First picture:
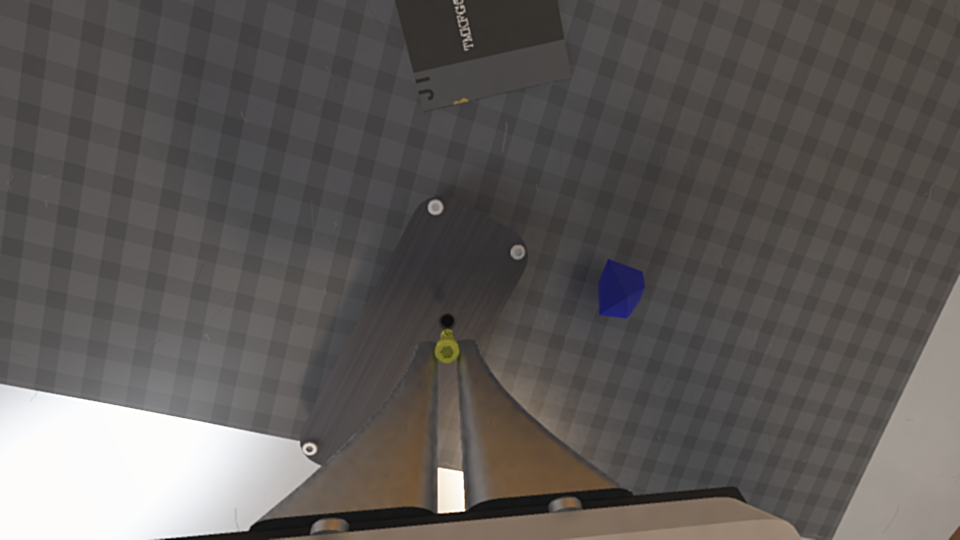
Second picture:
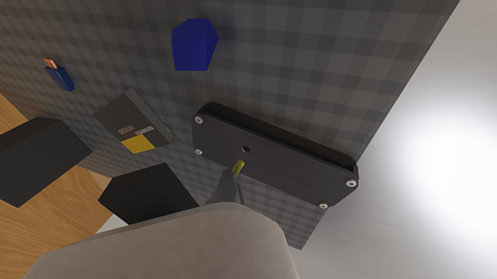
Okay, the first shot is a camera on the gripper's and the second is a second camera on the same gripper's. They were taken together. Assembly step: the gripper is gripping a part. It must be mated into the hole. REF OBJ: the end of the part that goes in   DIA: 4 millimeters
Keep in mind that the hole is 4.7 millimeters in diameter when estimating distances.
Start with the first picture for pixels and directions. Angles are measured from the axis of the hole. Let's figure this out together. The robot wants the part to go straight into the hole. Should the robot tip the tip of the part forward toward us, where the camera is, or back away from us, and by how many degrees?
Forward toward us, 8 degrees.
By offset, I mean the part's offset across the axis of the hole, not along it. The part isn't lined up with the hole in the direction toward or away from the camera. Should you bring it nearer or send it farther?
Nearer
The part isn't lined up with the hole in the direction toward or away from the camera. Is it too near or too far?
Too far
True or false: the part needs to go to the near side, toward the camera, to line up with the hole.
True
